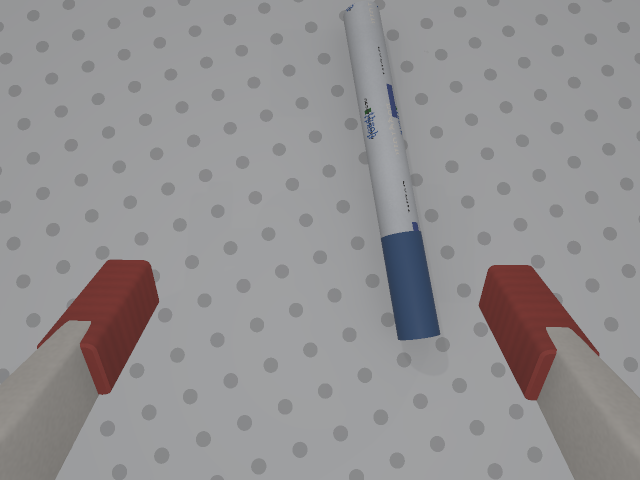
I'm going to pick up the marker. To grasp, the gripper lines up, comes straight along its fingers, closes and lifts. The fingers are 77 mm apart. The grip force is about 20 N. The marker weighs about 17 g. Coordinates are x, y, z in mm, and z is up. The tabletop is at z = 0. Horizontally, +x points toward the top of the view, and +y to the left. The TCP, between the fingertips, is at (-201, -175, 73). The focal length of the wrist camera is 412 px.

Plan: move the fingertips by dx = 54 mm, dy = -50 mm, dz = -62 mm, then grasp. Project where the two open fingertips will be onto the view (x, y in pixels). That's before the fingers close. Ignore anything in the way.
(347, 158) and (537, 161)

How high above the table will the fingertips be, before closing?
11 mm

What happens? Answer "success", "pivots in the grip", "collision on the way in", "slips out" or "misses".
success
